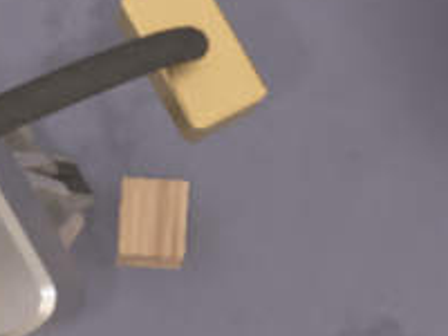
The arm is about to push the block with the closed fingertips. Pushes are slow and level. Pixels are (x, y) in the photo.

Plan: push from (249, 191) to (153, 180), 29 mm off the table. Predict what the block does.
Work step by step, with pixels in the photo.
In the photo, it goes mostly left.
The center of mass is at (151, 224). Projected to the push's height, it's at (152, 218).
The push's line passes above the center of mass.
Pushing left, above the center of mass, turns it counterclockwise.
Answer: It slides, and turns counterclockwise by about 50° (seen from above).
